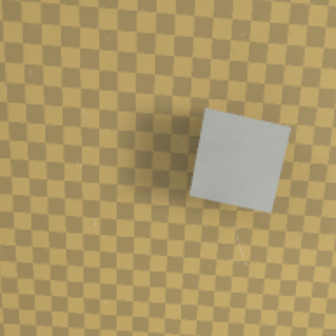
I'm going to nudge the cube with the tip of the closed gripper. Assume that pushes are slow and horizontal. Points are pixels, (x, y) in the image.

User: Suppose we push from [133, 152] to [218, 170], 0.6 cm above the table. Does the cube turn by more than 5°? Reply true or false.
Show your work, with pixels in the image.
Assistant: In the image, it goes mostly right.
The center of mass is at [238, 160].
The push's line passes below the center of mass.
Pushing right, below the center of mass, turns it counterclockwise.
Answer: true
